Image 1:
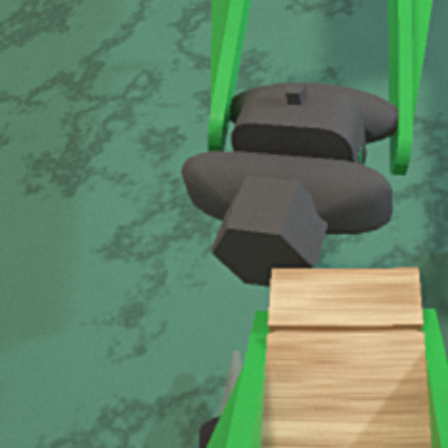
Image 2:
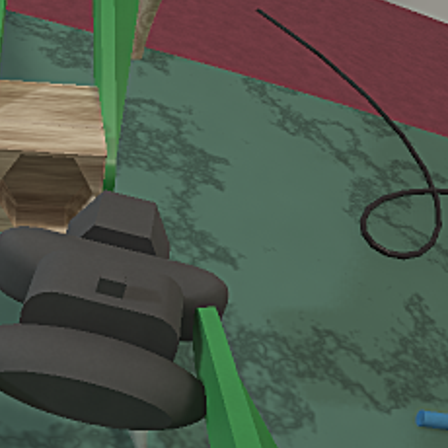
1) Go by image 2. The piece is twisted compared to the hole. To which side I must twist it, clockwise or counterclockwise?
Counterclockwise
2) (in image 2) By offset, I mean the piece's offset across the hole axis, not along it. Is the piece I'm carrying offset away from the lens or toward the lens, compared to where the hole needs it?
It's offset away from the lens.
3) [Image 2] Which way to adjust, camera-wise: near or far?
Near.
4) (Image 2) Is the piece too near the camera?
No
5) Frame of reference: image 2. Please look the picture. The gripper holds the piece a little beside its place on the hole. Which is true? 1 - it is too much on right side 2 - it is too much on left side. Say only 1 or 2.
1
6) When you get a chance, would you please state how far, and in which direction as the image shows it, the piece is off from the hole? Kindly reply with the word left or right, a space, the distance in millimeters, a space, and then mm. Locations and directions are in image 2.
right 18 mm
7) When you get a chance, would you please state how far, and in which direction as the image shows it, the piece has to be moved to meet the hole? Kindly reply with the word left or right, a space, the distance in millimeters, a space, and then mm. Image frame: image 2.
left 18 mm
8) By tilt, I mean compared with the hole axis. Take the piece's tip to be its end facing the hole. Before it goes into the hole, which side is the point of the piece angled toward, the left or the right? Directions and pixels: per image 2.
It's angled toward the right.
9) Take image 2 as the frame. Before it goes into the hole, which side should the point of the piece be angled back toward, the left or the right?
It should be angled back toward the left.
